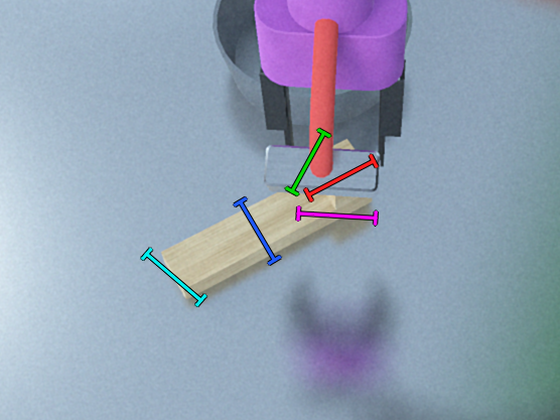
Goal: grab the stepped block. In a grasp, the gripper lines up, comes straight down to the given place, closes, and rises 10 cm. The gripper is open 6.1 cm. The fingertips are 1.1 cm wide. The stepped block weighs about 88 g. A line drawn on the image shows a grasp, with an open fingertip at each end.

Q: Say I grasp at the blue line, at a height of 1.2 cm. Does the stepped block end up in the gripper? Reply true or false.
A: true
